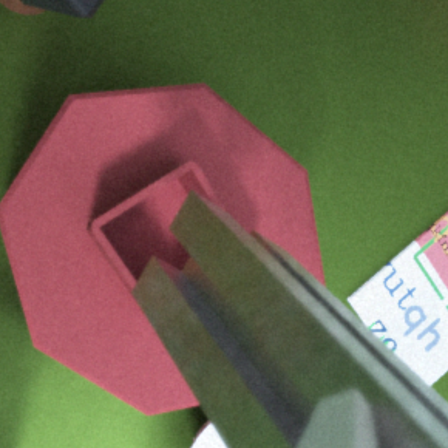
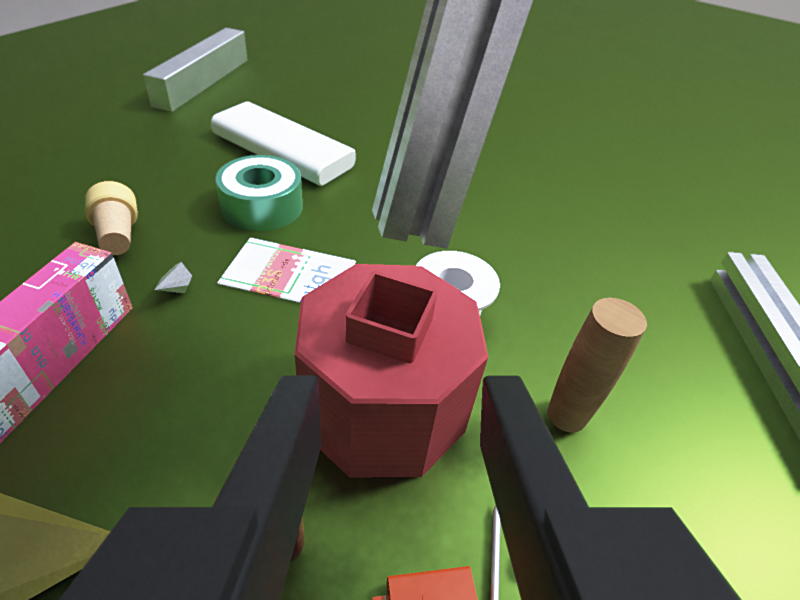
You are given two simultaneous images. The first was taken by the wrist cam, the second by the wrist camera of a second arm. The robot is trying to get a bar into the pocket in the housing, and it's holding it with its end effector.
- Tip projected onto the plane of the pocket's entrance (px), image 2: (400, 297)
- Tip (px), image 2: (408, 228)
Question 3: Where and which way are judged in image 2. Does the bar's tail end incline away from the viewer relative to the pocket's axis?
Yes
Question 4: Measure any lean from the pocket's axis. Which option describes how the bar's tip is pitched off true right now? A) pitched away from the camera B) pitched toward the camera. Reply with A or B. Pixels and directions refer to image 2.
B
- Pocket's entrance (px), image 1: (178, 247)
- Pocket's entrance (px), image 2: (393, 302)
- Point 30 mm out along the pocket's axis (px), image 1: (206, 248)
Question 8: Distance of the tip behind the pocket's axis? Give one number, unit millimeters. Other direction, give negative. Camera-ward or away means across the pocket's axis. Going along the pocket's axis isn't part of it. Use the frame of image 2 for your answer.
3.0
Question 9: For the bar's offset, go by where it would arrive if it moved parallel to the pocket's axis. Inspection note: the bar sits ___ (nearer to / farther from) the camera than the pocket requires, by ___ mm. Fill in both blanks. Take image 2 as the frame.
Farther from, 3.0 mm
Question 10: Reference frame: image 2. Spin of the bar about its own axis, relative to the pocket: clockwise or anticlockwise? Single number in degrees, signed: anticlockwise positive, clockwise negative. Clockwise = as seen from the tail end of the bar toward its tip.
28
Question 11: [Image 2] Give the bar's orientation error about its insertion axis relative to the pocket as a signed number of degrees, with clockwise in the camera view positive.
-28°
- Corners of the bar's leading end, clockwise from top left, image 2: (372, 210), (431, 221), (447, 248), (381, 237)
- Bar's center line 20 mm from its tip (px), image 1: (246, 314)
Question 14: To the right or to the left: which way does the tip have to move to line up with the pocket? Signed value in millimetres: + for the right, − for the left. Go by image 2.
-2.3
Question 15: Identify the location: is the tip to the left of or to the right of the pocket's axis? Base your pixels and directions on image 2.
Right
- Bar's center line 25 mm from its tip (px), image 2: (432, 148)
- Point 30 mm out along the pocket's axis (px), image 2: (400, 231)
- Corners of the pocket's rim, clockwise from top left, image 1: (98, 227), (191, 169), (251, 266), (165, 324)
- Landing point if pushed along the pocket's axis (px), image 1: (182, 267)
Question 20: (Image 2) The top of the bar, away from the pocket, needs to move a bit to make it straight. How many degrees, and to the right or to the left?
10° to the left
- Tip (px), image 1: (210, 270)
